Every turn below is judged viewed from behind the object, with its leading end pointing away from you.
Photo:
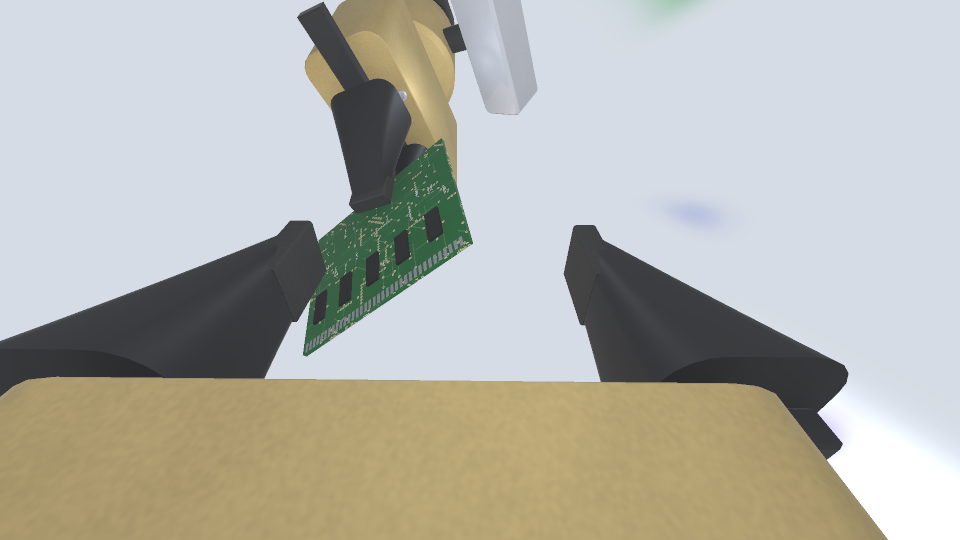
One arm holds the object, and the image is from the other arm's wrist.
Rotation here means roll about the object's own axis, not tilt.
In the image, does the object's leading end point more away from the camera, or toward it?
toward
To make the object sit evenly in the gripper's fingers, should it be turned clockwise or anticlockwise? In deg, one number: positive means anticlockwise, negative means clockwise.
16
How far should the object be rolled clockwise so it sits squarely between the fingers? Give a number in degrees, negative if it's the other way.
-16
